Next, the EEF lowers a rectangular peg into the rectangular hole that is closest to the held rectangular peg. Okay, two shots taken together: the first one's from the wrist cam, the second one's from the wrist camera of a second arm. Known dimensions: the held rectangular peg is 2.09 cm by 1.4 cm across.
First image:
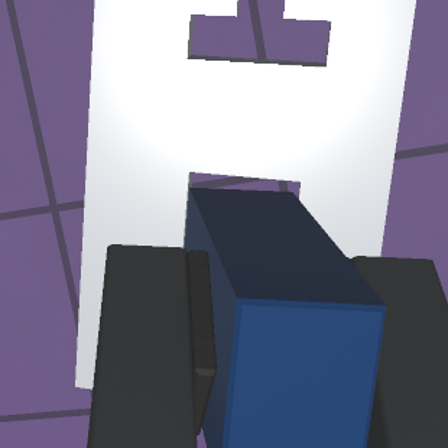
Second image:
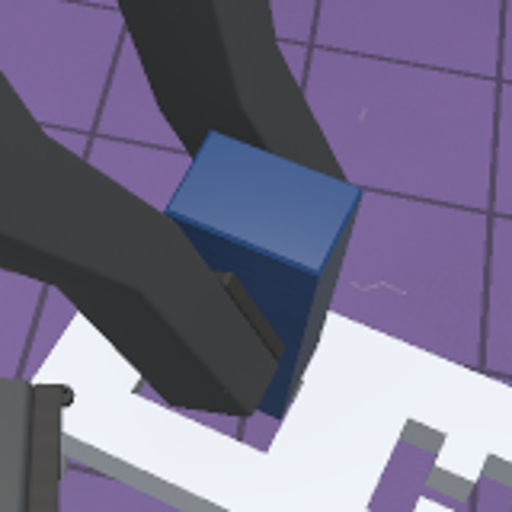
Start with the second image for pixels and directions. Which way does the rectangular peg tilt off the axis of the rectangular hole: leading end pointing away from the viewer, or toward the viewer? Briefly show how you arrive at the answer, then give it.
Leading end at (234, 356)
30 mm back along its center line: (253, 256)
If it were straight, that would be at (272, 223)
The difference has a component of 33.9 px toward the viewer
At about 5.44 px/mm, that's 33.9 / 5.44 = 6.2 mm
Its back end leans asin(6.2 / 30) = 12° that way, so its leading end points away from the viewer
Final answer: Away
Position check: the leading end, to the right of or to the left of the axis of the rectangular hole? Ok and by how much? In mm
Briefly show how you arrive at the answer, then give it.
Leading end at (234, 356), rectangular hole at (218, 386)
Gap along the axis ≈ 8.8 mm
Pushed straight in, it lands at (225, 389)
Its miss has a component of 7.9 px to the right
Scale that way ≈ 6.46 px/mm
Offset = 7.9 / 6.46 = 1.2 mm
Final answer: Right, 1.2 mm
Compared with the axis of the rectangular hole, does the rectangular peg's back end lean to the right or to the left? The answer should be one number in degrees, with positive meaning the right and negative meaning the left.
-2
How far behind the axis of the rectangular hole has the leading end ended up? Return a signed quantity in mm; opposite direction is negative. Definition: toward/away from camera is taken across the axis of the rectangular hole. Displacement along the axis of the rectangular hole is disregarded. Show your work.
The second image: leading end at (234, 356), rectangular hole at (218, 386)
The first image: leading end at (233, 260), rectangular hole at (236, 251)
Let g be the gap along the axis, d the offset away from the second image's camera, and s the offset to the right in the second image
s ≈ 1.2 mm
In the second image it looks 5.2 mm out along the axis: 0.61 g + 0.8 d = 5.2
In the first image it looks -0.2 mm across the axis (right is positive): -0.95 d - 0.31 s = -0.2
Solving: g = 8.8 mm, d = -0.2 mm
Final answer: -0.2
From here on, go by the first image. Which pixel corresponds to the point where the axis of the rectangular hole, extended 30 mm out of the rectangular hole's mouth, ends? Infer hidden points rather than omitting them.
(220, 322)
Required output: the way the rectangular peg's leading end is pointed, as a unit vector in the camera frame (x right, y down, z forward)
[0.07, -0.28, 0.96]
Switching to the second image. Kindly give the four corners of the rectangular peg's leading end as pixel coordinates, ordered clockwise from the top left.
(193, 297), (313, 348), (278, 418), (156, 363)
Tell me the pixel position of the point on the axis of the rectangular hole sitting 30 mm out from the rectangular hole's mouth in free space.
(252, 262)
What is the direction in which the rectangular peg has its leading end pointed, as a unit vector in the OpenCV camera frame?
[0.09, 0.45, 0.89]
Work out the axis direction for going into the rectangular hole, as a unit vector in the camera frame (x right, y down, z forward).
[-0.01, 0.60, 0.80]
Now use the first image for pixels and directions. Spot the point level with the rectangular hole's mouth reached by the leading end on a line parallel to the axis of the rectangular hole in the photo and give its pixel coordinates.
(237, 243)
